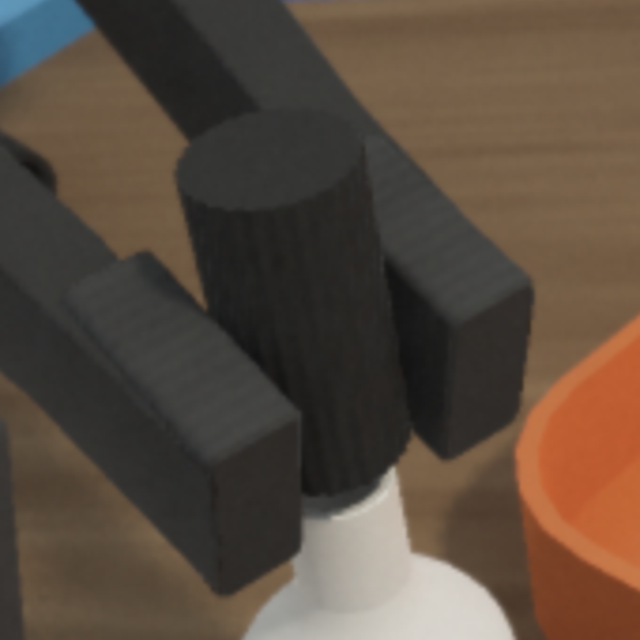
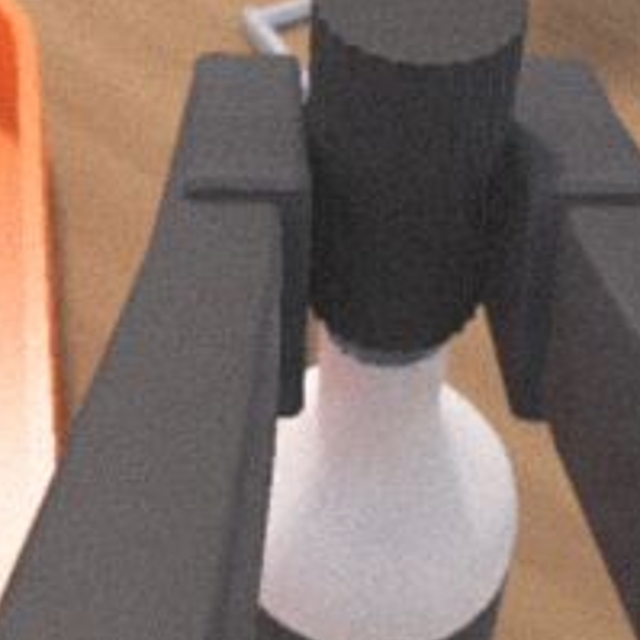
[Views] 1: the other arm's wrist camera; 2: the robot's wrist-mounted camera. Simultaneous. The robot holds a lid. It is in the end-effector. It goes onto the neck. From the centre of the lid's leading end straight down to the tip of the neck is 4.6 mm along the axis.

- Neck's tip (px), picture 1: (334, 477)
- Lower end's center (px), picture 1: (327, 439)
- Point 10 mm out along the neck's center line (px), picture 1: (317, 392)
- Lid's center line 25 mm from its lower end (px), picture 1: (279, 207)
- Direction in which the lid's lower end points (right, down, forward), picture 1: [0.12, 0.79, 0.60]
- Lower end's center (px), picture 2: (390, 279)
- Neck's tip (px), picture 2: (386, 316)
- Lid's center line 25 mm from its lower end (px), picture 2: (414, 47)
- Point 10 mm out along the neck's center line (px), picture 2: (395, 235)
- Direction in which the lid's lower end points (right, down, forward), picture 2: [-0.01, 0.79, 0.61]
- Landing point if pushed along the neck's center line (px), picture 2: (386, 315)
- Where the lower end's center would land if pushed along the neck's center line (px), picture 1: (335, 477)
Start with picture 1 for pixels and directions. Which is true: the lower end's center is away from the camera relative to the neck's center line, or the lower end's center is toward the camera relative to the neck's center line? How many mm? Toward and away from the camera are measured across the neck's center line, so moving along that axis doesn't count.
0 mm
